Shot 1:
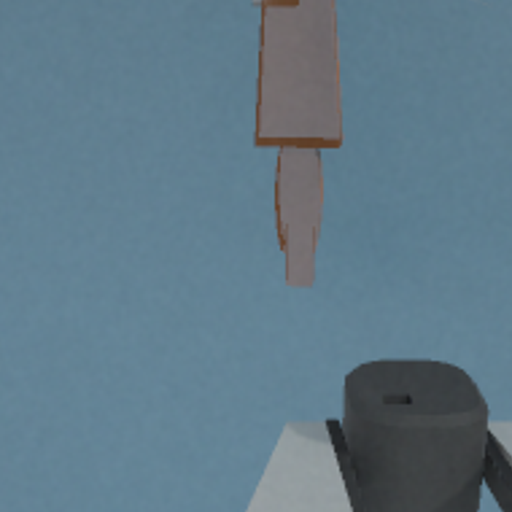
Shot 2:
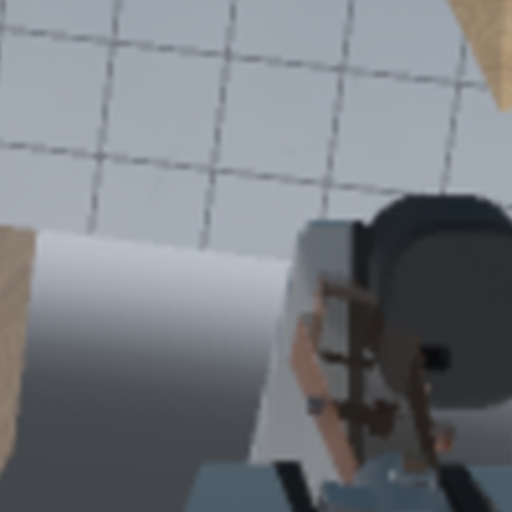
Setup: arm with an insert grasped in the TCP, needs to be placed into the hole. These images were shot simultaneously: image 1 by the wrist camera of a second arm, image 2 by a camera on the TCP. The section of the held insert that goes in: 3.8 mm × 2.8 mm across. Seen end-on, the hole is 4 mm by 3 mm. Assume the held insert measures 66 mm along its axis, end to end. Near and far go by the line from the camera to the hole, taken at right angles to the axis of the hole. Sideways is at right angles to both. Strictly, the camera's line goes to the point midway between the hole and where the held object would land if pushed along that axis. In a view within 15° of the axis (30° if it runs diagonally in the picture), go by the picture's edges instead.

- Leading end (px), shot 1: (299, 283)
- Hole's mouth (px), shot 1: (396, 399)
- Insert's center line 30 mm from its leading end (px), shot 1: (299, 62)
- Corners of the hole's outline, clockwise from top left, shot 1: (380, 394), (409, 394), (413, 404), (383, 404)
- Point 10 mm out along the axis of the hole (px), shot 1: (400, 329)
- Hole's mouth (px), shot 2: (431, 359)
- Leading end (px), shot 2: (335, 287)
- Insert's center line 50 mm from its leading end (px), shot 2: (390, 472)
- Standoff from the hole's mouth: 12.8 mm
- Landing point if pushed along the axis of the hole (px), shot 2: (321, 259)
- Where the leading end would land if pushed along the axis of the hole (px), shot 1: (297, 368)
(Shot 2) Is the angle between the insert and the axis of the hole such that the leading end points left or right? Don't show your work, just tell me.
Right
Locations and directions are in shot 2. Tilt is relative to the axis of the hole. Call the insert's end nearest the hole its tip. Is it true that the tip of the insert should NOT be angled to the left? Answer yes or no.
no
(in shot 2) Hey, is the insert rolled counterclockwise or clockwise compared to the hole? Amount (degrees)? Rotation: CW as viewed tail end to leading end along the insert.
Unclear from this view: somewhere between 14 deg clockwise and 18 deg counterclockwise. A closer look or another angle would help.
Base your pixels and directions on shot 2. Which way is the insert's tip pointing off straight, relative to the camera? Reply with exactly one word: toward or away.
toward
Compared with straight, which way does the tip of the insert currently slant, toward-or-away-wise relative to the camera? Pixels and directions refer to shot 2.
Toward the camera
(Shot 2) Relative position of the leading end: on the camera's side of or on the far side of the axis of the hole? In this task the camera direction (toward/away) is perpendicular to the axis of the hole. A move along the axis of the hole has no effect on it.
Camera's side
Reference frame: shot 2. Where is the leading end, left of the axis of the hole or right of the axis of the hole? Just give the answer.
Left
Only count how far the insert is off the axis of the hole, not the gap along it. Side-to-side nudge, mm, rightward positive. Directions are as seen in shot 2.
5.3 mm
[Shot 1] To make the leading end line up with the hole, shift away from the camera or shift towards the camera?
Towards
